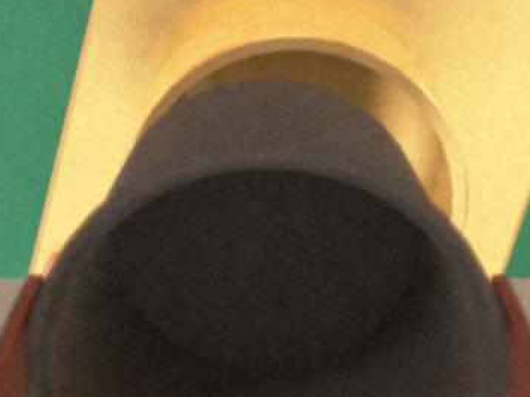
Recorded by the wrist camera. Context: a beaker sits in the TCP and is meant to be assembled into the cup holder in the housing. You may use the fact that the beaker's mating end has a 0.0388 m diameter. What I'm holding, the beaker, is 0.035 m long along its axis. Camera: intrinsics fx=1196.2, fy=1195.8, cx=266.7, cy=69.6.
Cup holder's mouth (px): (294, 203)
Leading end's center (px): (267, 231)
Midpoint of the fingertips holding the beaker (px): (267, 308)
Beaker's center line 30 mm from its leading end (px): (267, 351)
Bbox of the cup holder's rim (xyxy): [137, 51, 452, 345]
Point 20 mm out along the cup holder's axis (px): (297, 268)
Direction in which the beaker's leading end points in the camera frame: [0.00, -0.26, 0.96]
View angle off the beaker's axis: 22.9°
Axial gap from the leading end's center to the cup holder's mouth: 8.9 mm
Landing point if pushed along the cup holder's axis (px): (267, 204)
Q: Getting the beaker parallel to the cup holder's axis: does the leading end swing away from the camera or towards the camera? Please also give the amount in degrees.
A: 0.0°
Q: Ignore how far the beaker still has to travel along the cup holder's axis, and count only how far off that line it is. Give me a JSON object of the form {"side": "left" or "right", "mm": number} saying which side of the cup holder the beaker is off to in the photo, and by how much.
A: {"side": "left", "mm": 3.5}
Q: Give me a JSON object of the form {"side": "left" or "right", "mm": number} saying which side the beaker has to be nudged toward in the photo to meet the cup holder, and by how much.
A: {"side": "right", "mm": 3.5}
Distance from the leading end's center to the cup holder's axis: 3.5 mm
